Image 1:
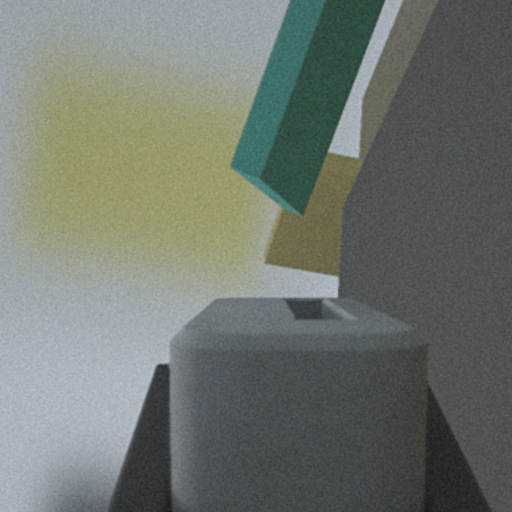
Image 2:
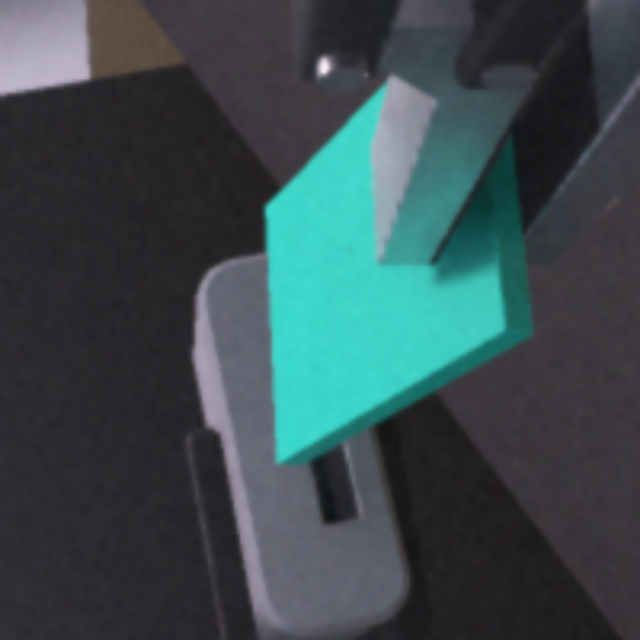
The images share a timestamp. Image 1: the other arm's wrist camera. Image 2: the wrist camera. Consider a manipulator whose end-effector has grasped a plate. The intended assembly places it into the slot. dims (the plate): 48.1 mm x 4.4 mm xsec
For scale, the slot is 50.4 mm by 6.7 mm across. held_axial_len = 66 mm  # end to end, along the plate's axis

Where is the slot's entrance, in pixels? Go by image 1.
(313, 306)
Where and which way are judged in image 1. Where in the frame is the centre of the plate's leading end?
(273, 196)
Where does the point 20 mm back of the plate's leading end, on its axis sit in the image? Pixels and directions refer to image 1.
(318, 76)
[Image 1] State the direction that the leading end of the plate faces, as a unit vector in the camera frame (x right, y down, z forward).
[-0.35, 0.93, 0.13]
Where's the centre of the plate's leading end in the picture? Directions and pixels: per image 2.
(282, 333)
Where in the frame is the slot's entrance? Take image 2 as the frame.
(313, 391)
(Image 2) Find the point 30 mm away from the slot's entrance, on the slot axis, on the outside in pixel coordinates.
(333, 341)
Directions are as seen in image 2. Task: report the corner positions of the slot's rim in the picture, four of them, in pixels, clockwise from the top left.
(268, 271), (302, 265), (360, 517), (325, 524)
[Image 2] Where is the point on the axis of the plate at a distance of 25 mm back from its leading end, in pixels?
(350, 278)
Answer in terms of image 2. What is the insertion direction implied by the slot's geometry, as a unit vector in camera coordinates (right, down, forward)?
[0.01, 0.25, 0.97]
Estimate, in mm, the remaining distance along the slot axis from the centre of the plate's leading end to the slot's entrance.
17.4 mm
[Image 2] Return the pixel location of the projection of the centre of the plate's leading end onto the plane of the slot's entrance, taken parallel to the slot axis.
(274, 362)
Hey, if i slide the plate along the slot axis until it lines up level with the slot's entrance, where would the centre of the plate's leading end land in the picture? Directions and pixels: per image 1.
(273, 303)
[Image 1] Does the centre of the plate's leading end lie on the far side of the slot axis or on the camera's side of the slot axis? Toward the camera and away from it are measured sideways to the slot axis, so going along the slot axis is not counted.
far side
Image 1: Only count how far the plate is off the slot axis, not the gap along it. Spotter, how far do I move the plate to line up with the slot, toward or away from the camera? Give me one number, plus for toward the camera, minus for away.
+6.7 mm
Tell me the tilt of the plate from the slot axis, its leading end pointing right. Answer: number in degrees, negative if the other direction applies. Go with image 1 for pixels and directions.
-21
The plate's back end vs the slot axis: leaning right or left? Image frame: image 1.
right
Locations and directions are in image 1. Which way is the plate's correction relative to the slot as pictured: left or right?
Right
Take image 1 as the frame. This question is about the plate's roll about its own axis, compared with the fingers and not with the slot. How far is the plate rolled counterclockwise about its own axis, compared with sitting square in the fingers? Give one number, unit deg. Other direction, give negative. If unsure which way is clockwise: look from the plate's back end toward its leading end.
+1
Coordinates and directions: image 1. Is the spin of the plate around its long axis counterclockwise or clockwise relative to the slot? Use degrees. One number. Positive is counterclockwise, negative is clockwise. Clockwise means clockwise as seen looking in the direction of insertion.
-10
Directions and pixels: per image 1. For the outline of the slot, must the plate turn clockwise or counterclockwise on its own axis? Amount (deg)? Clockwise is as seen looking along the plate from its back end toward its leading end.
10° counterclockwise
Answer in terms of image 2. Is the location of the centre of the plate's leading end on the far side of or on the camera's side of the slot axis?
far side
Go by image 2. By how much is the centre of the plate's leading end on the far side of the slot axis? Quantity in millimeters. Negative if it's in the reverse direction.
+2.9
